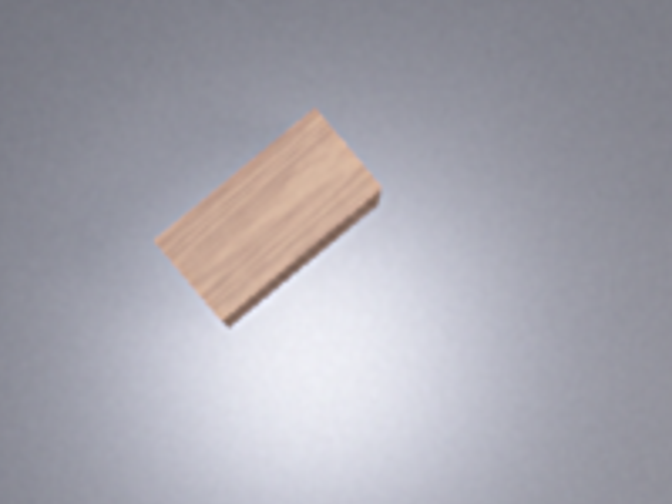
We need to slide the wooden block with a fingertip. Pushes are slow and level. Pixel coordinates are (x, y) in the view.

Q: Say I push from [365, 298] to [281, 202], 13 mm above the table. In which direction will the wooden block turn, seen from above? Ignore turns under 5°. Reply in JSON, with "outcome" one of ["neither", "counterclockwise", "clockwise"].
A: {"outcome": "counterclockwise"}
